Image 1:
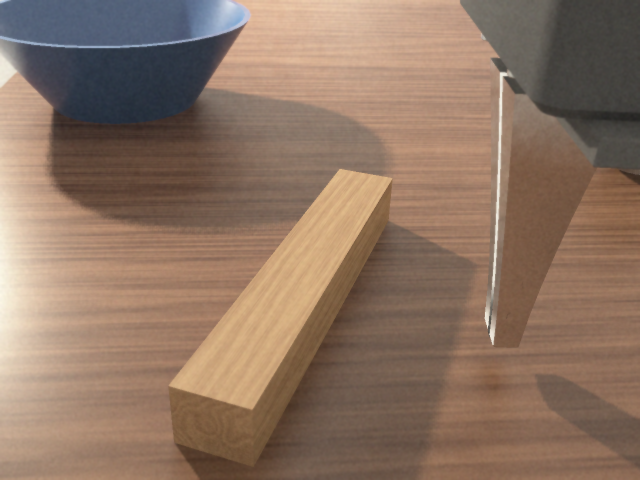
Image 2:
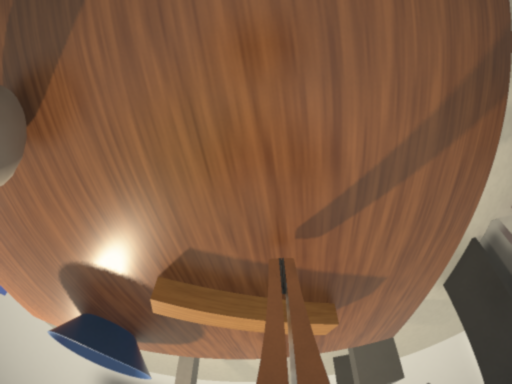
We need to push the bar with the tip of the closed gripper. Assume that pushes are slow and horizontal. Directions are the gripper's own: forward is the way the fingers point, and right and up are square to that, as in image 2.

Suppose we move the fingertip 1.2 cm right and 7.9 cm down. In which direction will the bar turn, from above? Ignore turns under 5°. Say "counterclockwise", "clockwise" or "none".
clockwise

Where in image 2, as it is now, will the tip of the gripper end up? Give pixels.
(290, 318)

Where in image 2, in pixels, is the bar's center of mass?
(248, 313)

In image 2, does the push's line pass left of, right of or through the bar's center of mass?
Right of it

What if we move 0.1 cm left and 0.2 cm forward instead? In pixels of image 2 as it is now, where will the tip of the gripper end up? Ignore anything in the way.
(279, 259)
